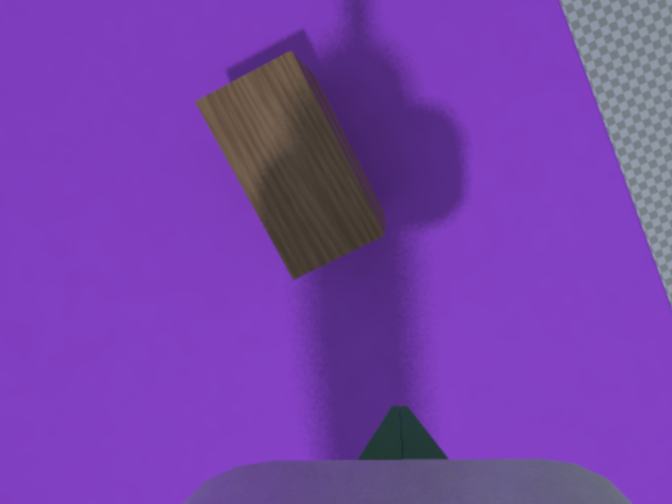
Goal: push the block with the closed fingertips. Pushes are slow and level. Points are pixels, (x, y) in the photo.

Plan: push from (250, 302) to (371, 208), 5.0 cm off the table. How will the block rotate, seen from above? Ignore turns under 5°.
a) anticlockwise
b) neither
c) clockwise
a
